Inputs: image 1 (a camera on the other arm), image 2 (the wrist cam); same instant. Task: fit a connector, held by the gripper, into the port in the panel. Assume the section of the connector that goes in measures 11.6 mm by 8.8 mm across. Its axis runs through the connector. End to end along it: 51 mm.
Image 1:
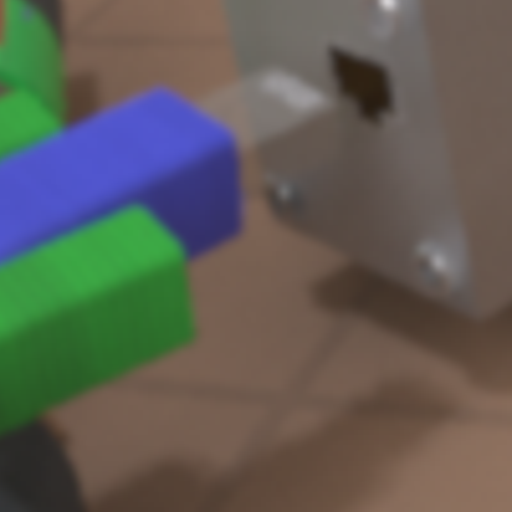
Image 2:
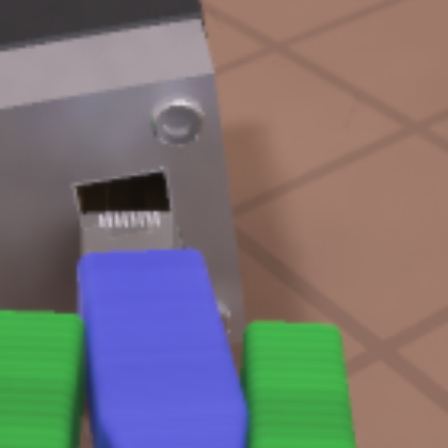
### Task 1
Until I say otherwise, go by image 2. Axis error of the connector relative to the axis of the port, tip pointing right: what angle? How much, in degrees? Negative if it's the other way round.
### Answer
-2

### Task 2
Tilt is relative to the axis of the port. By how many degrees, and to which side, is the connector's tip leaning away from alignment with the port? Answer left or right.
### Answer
2 degrees, left

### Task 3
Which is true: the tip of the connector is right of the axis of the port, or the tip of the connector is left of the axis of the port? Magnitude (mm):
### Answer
Left, 0.1 mm

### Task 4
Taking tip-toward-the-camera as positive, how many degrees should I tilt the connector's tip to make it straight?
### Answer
4 degrees

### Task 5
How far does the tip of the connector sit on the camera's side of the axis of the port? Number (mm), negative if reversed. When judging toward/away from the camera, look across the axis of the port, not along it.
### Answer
0.0

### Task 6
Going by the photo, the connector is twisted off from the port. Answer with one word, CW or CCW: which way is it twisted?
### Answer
CW

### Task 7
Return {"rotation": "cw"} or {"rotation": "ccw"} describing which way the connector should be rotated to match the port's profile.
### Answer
{"rotation": "ccw"}

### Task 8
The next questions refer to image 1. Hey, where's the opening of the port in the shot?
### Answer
(362, 80)

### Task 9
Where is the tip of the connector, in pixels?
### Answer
(307, 109)

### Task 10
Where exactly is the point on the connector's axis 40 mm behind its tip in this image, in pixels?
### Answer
(13, 254)

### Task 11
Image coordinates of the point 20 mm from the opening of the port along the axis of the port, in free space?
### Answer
(222, 154)

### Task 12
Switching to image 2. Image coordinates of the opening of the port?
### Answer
(123, 199)

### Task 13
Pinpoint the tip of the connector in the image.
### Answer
(127, 233)

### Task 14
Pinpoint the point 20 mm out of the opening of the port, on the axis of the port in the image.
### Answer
(134, 289)

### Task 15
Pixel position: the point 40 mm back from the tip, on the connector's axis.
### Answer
(166, 429)

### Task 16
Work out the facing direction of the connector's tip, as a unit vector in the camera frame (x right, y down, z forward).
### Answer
[-0.16, -0.58, 0.80]

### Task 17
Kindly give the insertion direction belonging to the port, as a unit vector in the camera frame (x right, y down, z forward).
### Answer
[-0.12, -0.64, 0.76]

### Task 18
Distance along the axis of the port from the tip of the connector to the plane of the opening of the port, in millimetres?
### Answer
8.0 mm

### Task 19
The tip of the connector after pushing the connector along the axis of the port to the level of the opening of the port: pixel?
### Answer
(123, 199)

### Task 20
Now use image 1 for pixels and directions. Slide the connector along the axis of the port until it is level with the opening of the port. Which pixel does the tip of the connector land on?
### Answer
(362, 80)
